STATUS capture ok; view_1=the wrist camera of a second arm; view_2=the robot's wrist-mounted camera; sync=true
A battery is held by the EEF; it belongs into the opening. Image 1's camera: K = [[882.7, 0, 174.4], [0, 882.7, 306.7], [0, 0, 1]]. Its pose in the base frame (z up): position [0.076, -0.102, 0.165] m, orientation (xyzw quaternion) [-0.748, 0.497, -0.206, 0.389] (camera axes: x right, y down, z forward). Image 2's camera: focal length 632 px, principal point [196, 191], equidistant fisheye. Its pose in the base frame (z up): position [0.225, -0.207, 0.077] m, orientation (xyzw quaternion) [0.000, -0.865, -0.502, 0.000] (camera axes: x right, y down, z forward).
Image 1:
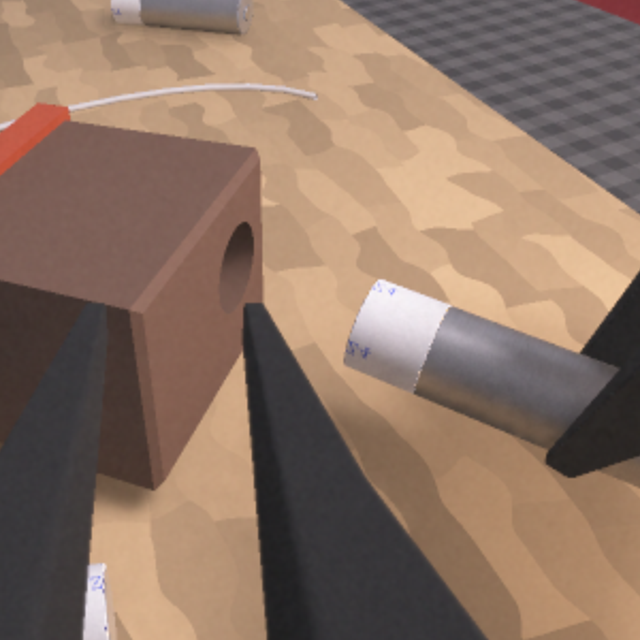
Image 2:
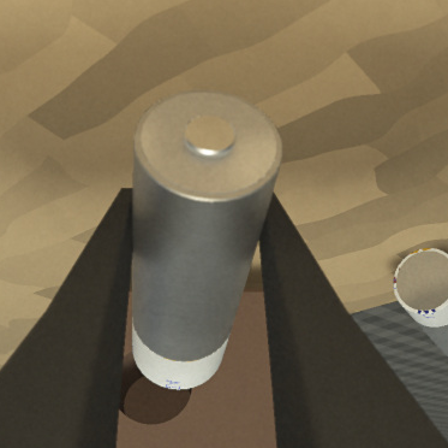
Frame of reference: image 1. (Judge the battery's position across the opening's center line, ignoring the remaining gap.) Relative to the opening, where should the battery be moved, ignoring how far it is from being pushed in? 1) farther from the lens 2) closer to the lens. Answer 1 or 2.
1
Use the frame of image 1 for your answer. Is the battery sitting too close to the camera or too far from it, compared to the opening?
Too close
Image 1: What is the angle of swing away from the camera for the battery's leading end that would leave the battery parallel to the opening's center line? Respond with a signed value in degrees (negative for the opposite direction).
1
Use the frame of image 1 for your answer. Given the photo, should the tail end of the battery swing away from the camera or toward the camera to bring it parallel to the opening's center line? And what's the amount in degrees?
1° toward
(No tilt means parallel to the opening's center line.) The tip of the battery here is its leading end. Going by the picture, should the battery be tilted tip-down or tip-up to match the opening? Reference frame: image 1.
tip-down
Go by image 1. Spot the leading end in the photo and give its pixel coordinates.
[361, 322]
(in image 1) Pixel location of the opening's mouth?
[237, 267]
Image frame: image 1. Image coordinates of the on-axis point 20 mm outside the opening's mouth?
[316, 283]
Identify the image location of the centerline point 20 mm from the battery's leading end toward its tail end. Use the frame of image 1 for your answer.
[448, 356]
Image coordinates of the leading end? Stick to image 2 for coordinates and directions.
[177, 347]
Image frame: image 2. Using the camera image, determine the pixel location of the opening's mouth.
[151, 384]
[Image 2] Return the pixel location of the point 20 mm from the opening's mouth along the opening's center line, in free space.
[146, 367]
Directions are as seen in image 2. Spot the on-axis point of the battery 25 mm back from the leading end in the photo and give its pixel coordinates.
[185, 295]
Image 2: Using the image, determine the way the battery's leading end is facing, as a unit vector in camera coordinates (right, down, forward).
[-0.09, 0.61, 0.78]
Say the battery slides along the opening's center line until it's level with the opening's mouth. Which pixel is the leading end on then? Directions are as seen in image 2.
[181, 379]
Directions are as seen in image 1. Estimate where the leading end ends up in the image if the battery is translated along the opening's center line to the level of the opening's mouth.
[224, 292]
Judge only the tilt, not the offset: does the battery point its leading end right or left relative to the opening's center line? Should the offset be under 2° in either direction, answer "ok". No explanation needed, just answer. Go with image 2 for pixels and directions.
Left
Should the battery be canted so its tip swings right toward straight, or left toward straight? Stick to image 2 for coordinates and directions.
Right
